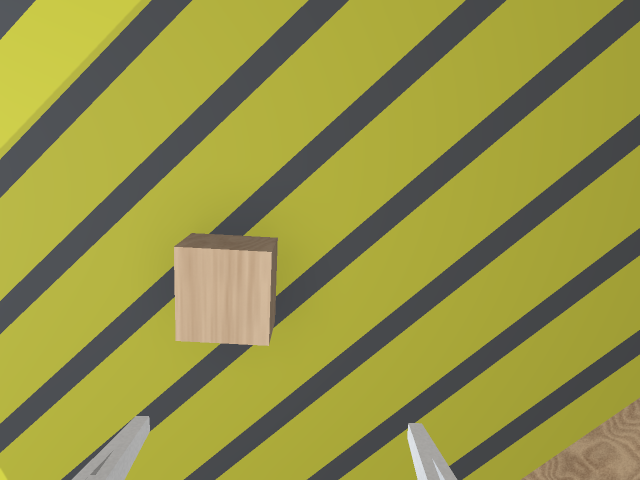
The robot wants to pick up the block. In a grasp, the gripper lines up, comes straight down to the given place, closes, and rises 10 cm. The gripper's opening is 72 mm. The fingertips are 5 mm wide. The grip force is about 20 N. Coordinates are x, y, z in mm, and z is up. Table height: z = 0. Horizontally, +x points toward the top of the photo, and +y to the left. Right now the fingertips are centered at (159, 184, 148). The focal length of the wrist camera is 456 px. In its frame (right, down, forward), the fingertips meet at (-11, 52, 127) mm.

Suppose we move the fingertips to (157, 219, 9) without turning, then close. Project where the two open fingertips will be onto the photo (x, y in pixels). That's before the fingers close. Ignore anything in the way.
(178, 278) and (303, 281)

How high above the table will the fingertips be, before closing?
9 mm

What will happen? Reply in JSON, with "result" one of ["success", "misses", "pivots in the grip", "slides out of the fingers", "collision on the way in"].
{"result": "success"}
